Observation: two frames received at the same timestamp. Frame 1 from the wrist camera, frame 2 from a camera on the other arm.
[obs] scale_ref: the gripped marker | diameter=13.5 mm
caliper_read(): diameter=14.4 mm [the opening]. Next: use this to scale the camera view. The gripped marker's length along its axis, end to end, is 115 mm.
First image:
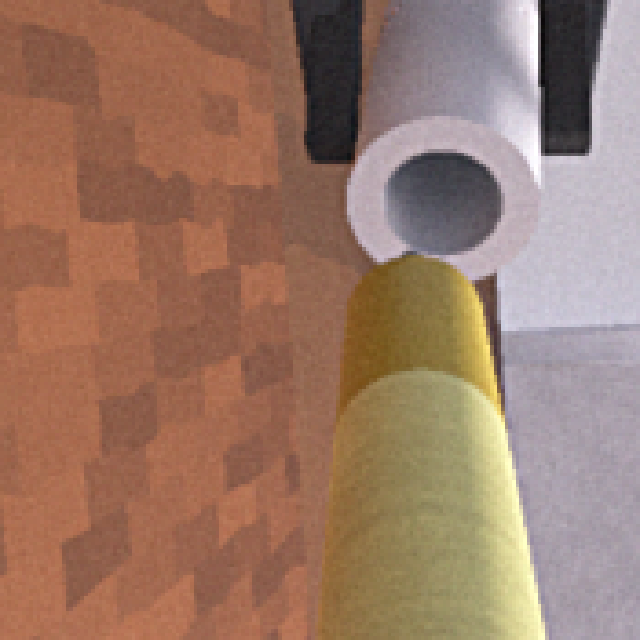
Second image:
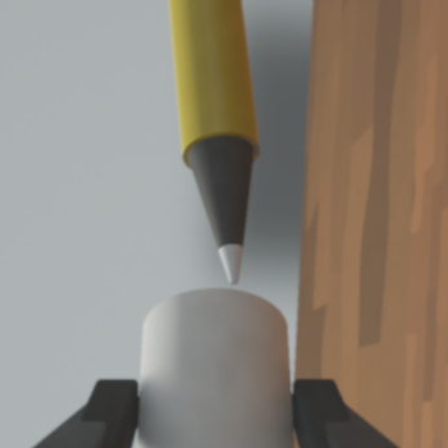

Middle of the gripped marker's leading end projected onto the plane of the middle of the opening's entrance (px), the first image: (416, 209)
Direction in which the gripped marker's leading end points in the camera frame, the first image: [0.08, -0.35, 0.93]
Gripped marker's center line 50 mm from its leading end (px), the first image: (418, 417)
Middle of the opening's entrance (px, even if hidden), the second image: (215, 332)
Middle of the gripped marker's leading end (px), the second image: (234, 283)

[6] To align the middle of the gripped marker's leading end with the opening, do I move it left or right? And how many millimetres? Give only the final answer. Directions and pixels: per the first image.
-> Right, 3.0 mm

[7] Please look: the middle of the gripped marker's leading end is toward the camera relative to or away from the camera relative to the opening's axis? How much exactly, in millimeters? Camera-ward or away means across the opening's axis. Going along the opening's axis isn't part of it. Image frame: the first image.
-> Away, 1.1 mm
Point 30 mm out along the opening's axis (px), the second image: (215, 194)
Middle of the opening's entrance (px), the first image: (442, 204)

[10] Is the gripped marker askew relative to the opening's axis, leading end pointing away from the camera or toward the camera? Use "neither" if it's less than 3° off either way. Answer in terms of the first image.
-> Away
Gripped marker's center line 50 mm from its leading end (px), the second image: (208, 31)

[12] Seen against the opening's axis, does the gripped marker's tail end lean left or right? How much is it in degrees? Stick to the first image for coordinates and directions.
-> Right, 3°

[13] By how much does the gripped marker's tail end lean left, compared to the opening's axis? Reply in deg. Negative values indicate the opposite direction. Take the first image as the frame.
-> -3
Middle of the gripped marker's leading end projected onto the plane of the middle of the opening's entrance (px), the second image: (235, 335)
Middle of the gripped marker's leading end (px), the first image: (410, 254)
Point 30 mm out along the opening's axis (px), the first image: (428, 345)

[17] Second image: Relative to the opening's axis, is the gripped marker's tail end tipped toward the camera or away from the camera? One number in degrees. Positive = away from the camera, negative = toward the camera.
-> -15

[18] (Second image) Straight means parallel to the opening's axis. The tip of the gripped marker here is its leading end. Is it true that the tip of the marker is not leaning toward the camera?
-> Yes
